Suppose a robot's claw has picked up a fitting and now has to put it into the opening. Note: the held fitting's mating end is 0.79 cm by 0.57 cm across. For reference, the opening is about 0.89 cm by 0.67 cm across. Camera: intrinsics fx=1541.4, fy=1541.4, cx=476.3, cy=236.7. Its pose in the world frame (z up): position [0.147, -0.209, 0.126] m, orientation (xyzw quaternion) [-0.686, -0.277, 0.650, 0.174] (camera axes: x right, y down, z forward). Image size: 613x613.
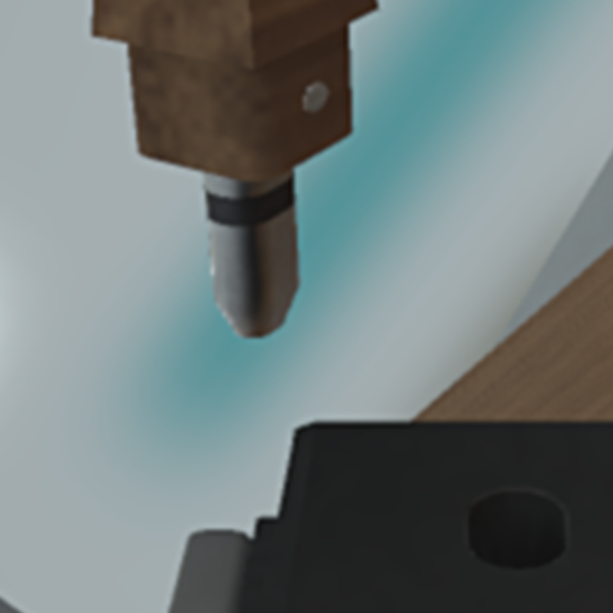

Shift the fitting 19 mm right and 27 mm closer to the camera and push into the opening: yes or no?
No. Twist the fitting 29 degrees counterclockwise, as seen from its tail end. Then make that move, and push it straight in.
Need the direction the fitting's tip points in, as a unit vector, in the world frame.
[-0.29, -0.76, -0.58]
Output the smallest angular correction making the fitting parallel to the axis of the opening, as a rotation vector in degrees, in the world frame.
[0, 0, 0]
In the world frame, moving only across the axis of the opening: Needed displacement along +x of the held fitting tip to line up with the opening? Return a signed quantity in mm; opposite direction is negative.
24
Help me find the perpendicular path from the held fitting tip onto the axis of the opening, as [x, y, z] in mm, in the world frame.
[24.2, 6.7, -20.8]
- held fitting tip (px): (259, 325)
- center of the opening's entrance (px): (517, 526)
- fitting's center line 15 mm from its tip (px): (248, 157)
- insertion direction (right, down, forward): [0.00, 0.90, 0.43]
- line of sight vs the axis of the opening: 54 degrees
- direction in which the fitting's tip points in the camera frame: [0.00, 0.90, 0.43]
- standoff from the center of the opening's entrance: 2 mm
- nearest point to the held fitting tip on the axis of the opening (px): (517, 505)
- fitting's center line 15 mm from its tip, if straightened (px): (248, 157)
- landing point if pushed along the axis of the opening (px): (261, 343)
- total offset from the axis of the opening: 33 mm
